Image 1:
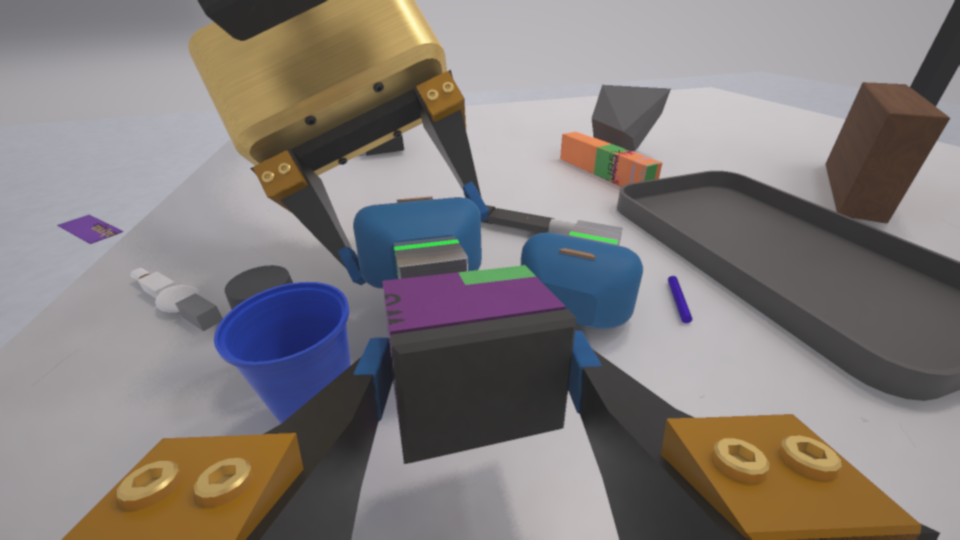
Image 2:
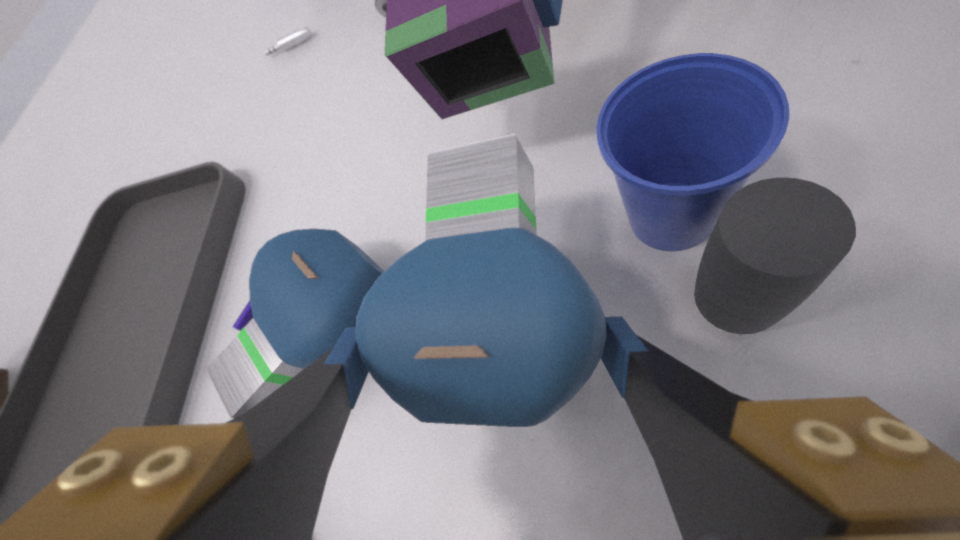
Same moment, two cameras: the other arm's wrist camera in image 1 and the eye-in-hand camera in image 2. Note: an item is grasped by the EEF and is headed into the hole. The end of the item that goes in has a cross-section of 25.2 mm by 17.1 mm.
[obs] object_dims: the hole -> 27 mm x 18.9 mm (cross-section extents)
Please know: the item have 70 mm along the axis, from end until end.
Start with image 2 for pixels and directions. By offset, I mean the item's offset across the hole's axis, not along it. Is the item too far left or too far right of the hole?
right
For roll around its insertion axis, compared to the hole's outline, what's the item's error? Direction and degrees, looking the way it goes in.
Clockwise 2°
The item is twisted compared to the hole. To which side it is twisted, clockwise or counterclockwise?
Clockwise
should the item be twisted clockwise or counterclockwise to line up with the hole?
counterclockwise
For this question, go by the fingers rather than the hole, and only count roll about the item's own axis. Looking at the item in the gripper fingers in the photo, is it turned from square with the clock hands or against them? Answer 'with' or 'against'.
against
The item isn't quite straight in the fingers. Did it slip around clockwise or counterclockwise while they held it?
It slipped around counterclockwise, 22 degrees.
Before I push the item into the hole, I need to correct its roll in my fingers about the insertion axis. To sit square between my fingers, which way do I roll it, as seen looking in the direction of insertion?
Clockwise
